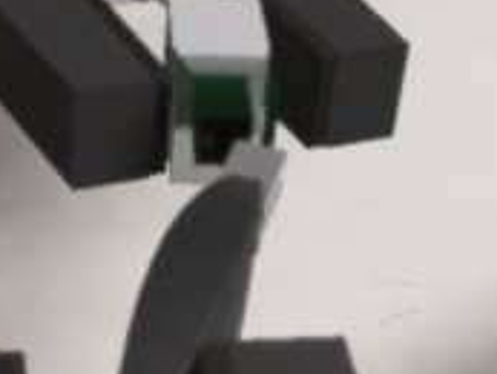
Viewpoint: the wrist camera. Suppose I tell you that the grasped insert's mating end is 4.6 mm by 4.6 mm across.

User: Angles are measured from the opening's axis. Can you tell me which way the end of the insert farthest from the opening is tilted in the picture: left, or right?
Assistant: Left
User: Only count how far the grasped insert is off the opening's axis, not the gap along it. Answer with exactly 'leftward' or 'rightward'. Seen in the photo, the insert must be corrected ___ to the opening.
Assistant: leftward
